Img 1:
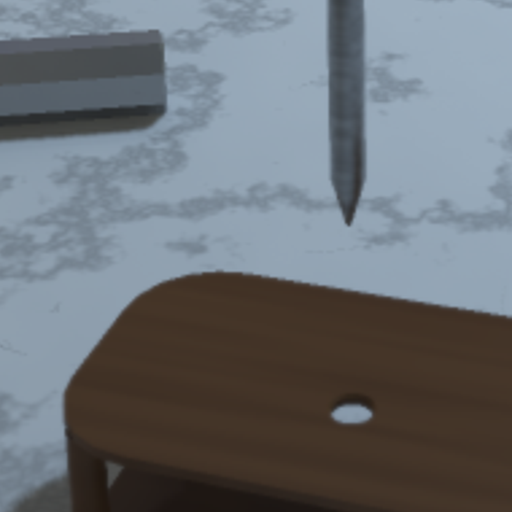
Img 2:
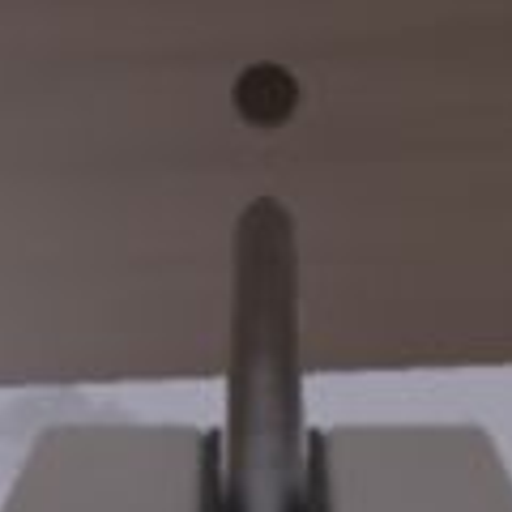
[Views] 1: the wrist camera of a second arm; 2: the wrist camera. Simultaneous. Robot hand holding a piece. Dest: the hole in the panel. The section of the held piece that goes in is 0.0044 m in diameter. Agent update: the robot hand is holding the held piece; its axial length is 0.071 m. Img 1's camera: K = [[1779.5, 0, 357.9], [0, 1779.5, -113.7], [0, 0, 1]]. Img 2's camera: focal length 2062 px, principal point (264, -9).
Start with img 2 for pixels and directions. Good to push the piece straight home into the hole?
Yes. It's lined up and straight, so guide it straight in.
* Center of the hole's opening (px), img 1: (351, 408)
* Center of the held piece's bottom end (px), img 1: (348, 224)
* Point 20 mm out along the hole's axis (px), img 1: (349, 274)
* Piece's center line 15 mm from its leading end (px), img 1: (347, 115)
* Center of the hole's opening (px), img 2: (266, 94)
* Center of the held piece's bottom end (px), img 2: (265, 198)
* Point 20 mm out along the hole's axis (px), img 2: (266, 171)
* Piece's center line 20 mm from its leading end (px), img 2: (265, 305)
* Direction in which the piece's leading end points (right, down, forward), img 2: [0.00, -0.24, 0.97]
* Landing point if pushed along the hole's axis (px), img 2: (265, 89)
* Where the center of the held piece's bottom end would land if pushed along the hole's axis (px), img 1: (351, 410)
